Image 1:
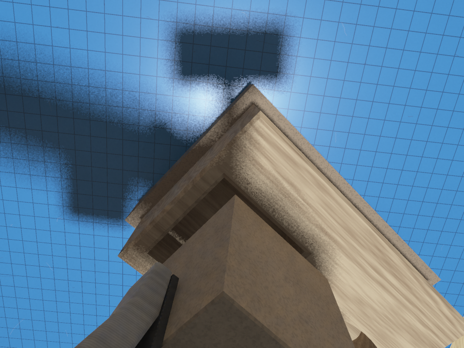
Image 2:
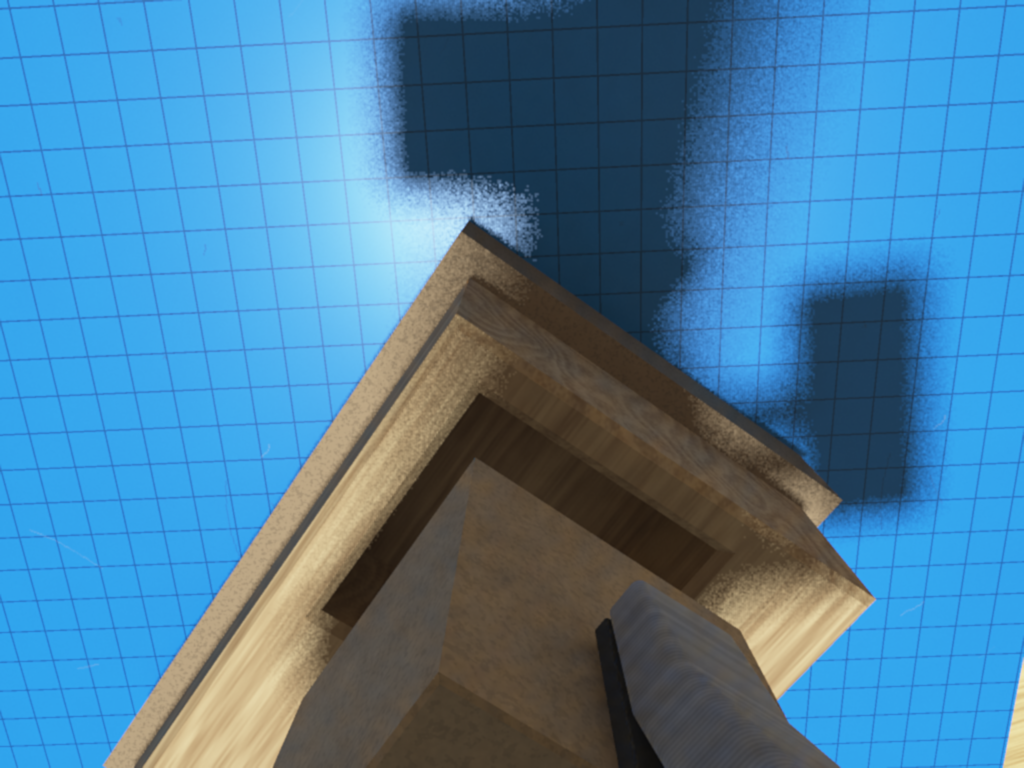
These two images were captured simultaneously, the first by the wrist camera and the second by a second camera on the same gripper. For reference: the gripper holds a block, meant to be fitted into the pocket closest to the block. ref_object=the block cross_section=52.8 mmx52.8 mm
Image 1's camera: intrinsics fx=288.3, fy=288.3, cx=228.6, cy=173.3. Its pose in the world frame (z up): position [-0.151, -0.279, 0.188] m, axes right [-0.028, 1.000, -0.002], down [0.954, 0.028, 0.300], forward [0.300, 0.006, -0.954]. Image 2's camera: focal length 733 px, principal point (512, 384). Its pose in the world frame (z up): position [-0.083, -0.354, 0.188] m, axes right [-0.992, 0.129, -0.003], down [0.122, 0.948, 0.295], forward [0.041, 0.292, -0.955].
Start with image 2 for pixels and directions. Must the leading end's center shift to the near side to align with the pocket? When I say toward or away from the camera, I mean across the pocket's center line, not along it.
Yes

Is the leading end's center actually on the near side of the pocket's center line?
No
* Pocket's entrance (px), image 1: (225, 254)
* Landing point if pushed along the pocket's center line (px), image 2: (517, 610)

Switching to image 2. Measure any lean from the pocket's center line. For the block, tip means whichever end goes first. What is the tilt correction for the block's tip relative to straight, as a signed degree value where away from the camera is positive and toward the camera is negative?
-4°

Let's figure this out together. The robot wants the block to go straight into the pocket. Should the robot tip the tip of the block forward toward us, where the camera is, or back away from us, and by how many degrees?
Forward toward us, 4 degrees.

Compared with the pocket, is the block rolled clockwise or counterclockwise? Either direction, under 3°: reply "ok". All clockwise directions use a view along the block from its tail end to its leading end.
ok
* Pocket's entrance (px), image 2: (516, 586)
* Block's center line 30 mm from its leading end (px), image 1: (233, 334)

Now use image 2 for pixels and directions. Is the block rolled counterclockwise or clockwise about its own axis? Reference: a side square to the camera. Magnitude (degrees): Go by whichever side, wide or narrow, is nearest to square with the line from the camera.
Clockwise, 35°
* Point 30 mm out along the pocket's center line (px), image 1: (224, 300)
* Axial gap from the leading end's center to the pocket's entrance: 15.2 mm
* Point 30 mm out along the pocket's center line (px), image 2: (516, 700)
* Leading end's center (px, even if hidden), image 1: (237, 276)
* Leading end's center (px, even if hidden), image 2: (517, 663)
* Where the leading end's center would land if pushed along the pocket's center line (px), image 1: (236, 255)

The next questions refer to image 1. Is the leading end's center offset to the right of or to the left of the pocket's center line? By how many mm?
Right, 5.1 mm

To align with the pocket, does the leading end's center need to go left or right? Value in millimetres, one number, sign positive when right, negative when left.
-5.1

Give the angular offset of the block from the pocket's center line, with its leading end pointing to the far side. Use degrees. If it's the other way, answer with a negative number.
0
